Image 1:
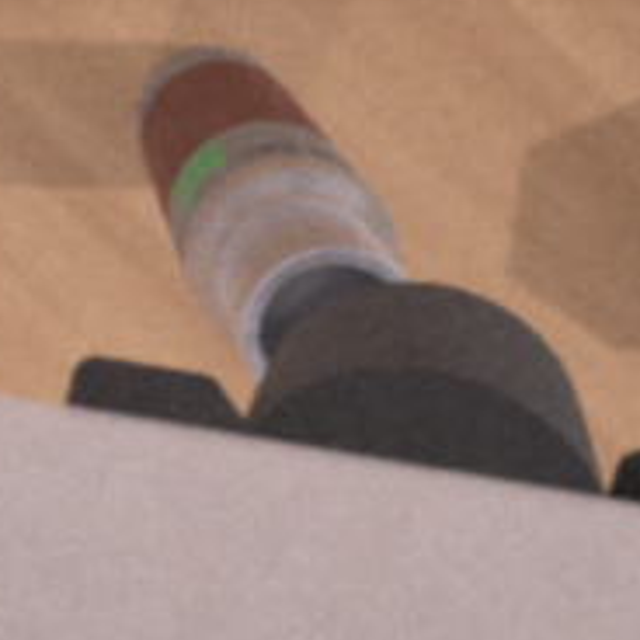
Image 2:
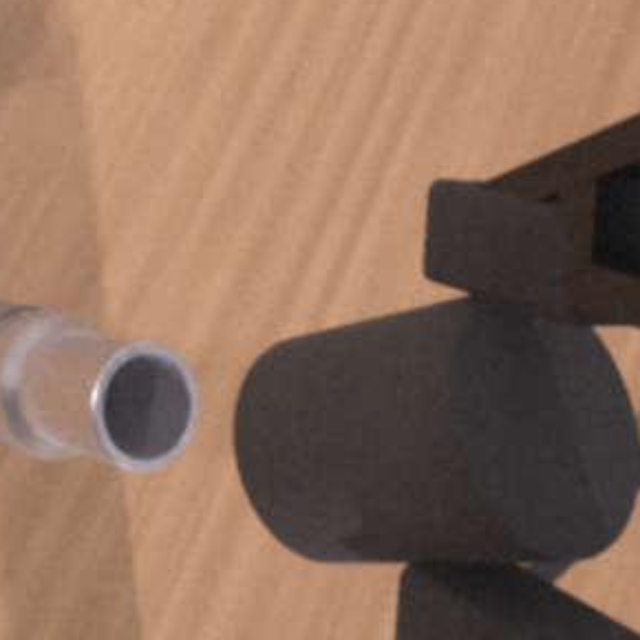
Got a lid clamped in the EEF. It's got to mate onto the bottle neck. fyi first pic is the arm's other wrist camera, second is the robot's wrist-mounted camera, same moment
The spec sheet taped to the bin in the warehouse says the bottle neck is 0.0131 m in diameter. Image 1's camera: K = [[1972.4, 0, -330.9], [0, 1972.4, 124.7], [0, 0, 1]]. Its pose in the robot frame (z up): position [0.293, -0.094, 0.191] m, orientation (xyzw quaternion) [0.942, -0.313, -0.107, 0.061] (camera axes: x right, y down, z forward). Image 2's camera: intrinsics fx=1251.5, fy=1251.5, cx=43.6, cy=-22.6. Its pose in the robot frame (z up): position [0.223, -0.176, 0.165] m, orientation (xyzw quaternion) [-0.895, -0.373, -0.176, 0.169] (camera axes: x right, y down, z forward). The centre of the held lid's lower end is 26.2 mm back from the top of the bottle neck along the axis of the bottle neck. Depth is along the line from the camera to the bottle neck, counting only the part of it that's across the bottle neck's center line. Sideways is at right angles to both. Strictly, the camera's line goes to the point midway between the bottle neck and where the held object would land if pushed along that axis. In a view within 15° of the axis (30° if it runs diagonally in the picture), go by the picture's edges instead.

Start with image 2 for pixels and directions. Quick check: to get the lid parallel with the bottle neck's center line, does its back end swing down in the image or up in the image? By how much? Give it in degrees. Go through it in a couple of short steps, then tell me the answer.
Leading end at (318, 446)
20 mm back along its center line: (490, 424)
If it were straight, that would be at (490, 489)
The difference has a component of 63.5 px up in the image
At about 14.15 px/mm, that's 63.5 / 14.15 = 4.5 mm
Its back end leans asin(4.5 / 20) = 13° that way, so its leading end points down in the image
Answer: 13° down
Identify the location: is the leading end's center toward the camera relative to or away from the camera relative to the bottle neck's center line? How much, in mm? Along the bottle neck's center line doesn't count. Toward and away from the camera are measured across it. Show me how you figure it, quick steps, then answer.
Image 2: leading end at (318, 446), bottle neck at (147, 406)
Image 1: leading end at (414, 434), bottle neck at (334, 335)
Let g be the gap along the axis, d the offset away from image 2's camera, and s the offset downward in image 2
s ≈ -0.3 mm
In image 2 it looks 15.1 mm out along the axis: 0.52 g + 0.85 d = 15.1
In image 1 it looks 7.2 mm out along the axis: 0.32 g - 0.53 d + 0.79 s = 7.2
Solving: g = 26.2 mm, d = 1.8 mm
Answer: 1.8 mm away
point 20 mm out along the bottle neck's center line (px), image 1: (386, 425)
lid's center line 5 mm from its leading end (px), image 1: (413, 454)
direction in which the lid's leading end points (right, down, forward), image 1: [0.37, -0.09, 0.93]
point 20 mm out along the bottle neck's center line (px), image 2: (260, 435)
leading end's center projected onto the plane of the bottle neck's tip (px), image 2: (161, 407)
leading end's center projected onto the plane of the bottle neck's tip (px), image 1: (341, 314)
